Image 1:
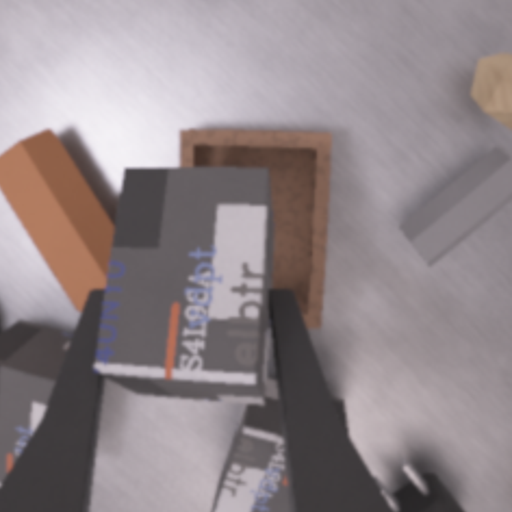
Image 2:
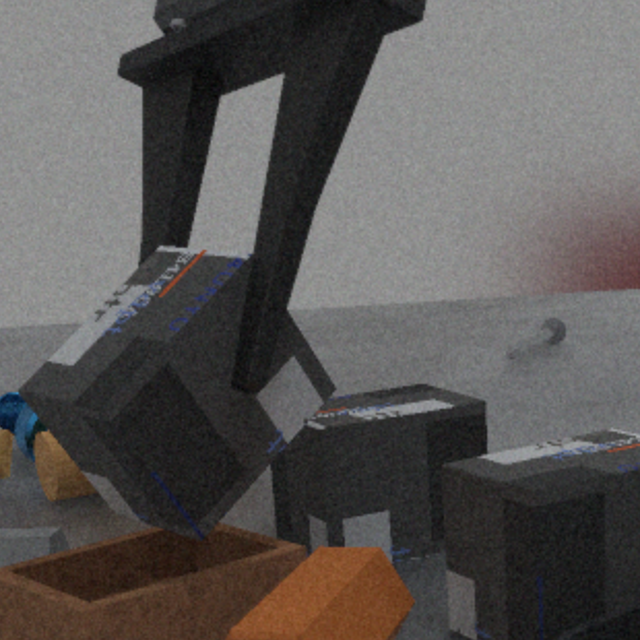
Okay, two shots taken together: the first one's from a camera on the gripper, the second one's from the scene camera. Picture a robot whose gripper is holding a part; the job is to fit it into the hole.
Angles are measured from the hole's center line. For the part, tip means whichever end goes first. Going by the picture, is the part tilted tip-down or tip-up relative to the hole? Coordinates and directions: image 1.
tip-down

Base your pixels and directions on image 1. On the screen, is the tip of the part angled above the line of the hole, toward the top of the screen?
No

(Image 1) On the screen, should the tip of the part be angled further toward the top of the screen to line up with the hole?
Yes

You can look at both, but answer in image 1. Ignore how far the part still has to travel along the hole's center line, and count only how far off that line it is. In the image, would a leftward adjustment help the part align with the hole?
No

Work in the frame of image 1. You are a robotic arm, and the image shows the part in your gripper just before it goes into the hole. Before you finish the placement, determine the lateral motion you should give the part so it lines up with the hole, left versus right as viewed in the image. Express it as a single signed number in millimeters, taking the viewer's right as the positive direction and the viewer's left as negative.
+10.2 mm

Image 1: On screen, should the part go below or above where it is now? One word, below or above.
above

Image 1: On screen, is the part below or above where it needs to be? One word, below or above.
below
